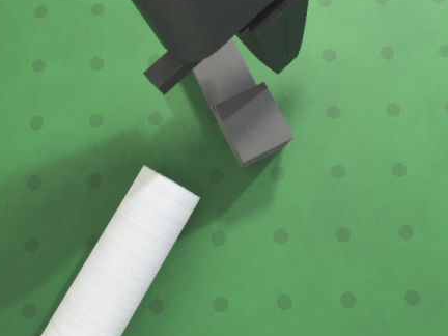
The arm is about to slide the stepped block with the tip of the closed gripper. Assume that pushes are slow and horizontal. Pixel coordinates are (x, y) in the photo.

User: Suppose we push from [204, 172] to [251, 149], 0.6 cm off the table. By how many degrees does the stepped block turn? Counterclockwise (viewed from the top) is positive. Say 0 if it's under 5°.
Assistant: 16
